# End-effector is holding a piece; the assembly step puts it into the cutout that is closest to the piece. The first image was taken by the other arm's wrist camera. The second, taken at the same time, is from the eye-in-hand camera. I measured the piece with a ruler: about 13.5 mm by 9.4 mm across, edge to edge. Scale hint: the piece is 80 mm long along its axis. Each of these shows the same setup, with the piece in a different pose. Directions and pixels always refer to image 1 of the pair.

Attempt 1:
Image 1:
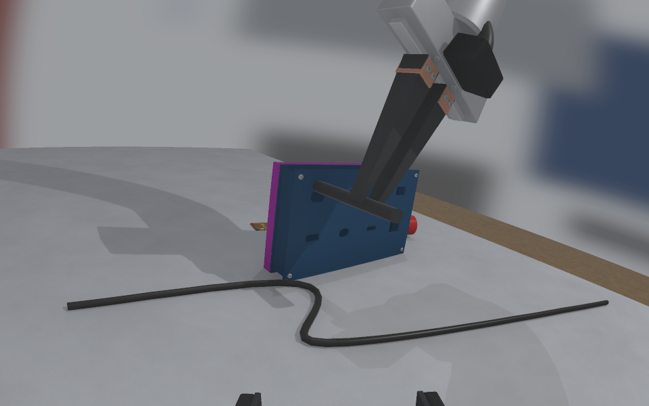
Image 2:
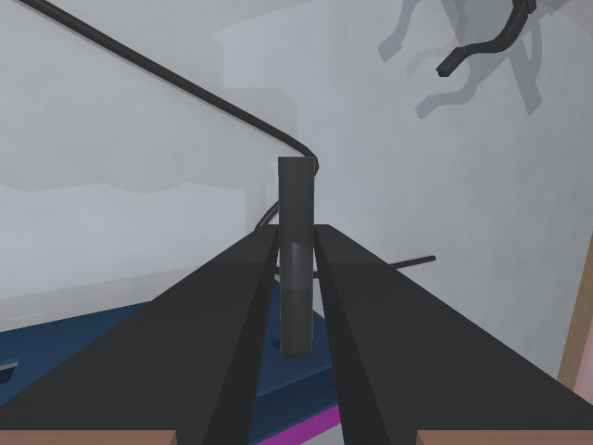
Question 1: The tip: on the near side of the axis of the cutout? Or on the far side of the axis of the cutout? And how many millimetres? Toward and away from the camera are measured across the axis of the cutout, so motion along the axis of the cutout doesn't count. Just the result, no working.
near side, 3 mm
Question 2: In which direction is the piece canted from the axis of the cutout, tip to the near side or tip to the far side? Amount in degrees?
0°
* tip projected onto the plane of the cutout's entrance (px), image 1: [319, 186]

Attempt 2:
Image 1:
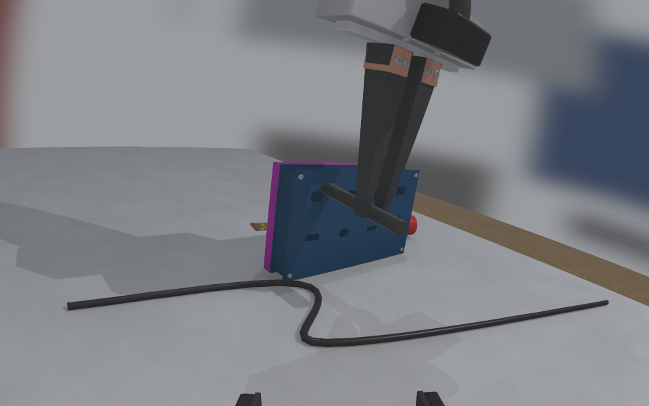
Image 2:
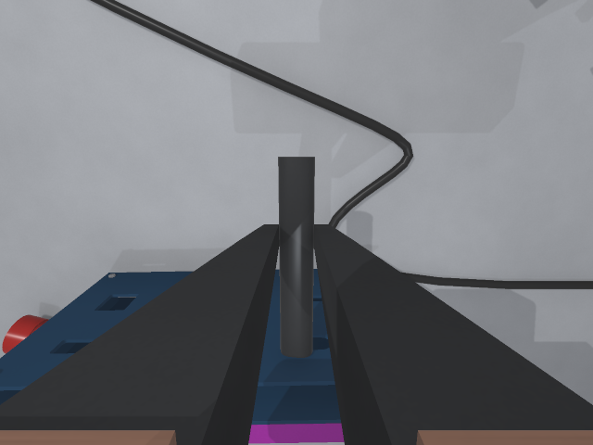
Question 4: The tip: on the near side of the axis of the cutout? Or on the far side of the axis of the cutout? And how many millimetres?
far side, 6 mm
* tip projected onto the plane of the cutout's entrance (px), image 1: [327, 188]

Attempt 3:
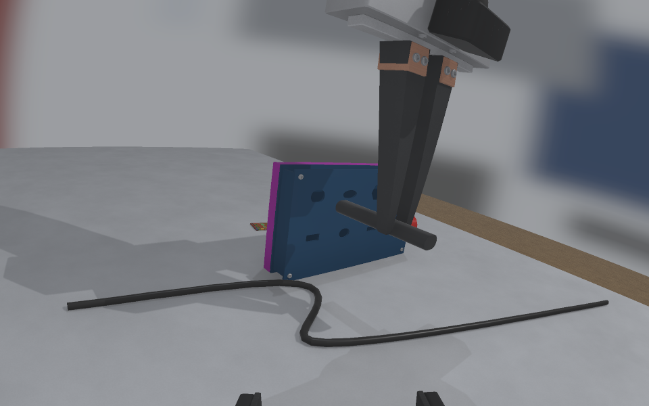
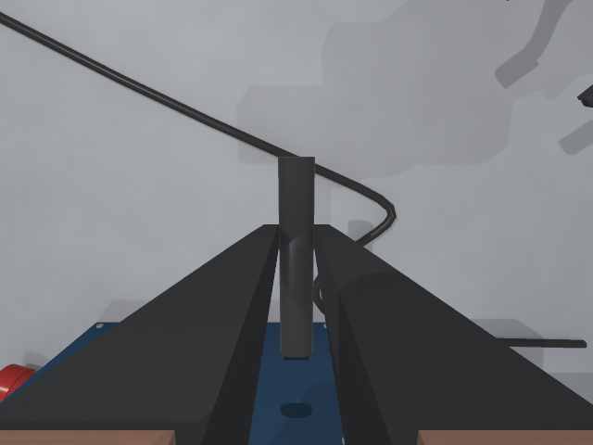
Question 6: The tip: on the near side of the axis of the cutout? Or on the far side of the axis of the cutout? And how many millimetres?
0 mm
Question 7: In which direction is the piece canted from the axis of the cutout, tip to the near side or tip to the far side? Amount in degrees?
0°
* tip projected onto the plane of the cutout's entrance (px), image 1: [318, 196]

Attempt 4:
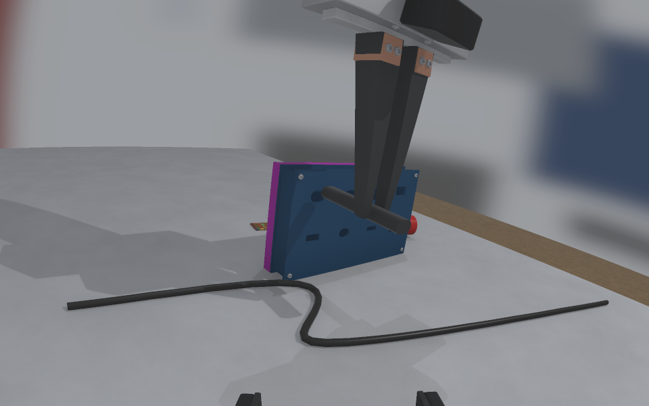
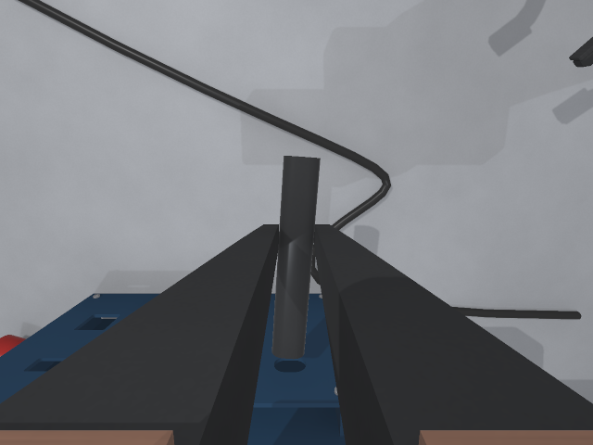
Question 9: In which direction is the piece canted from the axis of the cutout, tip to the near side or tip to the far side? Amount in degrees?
far side, 3°
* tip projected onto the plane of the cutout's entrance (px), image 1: [319, 188]

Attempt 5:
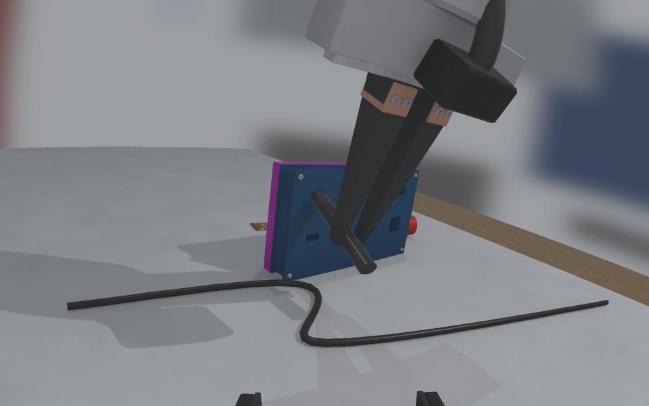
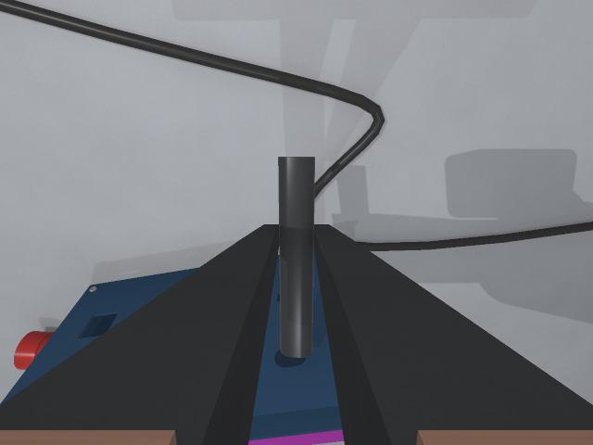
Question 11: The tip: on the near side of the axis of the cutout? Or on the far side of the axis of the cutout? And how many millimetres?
near side, 3 mm
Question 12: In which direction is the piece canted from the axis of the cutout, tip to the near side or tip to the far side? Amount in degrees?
far side, 3°
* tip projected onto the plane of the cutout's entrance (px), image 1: [314, 195]

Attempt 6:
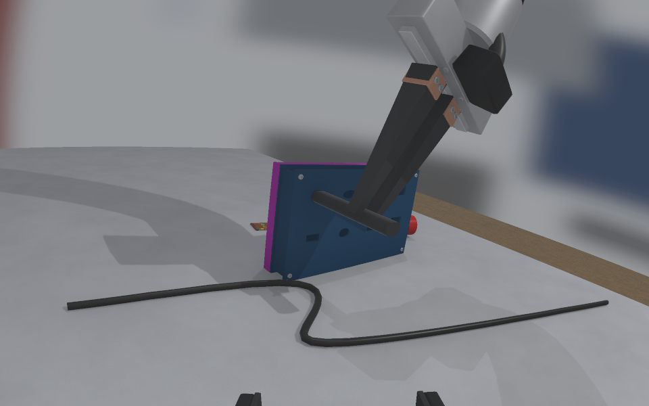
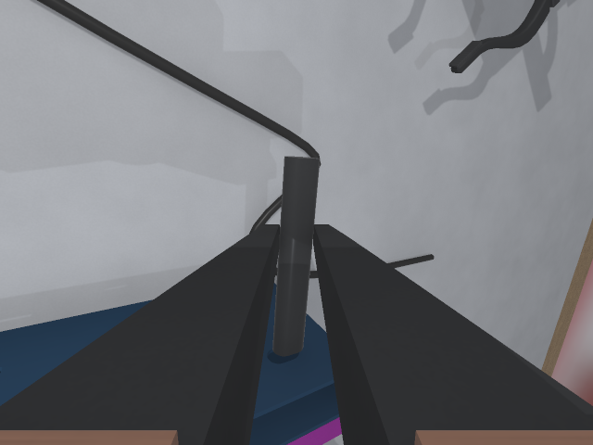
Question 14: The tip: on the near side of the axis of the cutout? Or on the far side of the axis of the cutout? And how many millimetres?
near side, 2 mm
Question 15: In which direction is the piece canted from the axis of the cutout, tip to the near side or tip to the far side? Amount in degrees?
far side, 2°
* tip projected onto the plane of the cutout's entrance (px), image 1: [316, 195]
